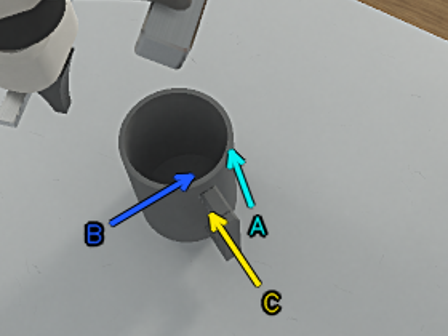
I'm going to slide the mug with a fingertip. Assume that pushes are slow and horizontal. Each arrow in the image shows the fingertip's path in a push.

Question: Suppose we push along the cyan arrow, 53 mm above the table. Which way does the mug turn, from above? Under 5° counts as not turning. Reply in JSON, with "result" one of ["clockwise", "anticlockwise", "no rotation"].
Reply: {"result": "anticlockwise"}
